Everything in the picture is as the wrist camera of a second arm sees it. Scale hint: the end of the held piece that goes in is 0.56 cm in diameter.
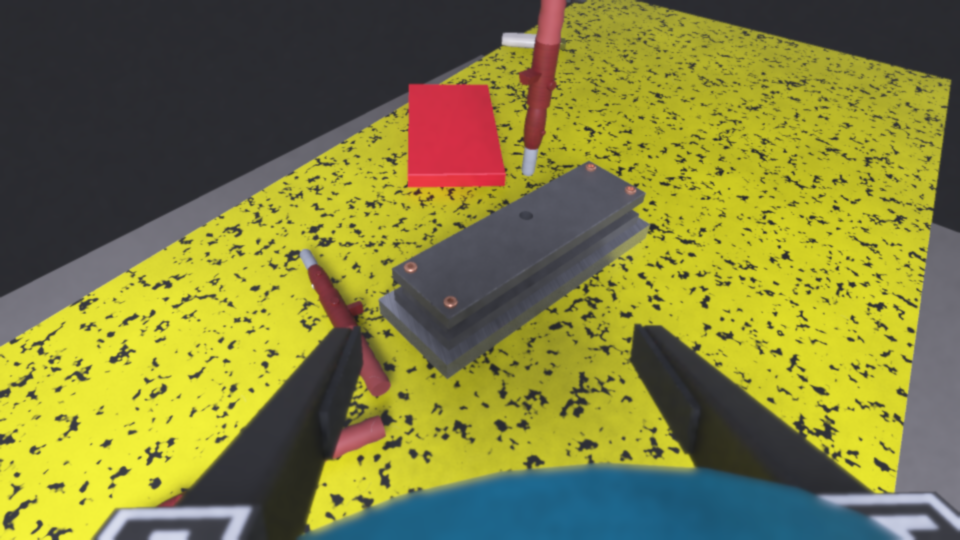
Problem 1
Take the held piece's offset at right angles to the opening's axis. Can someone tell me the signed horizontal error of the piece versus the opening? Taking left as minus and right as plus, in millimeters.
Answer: -1.7 mm
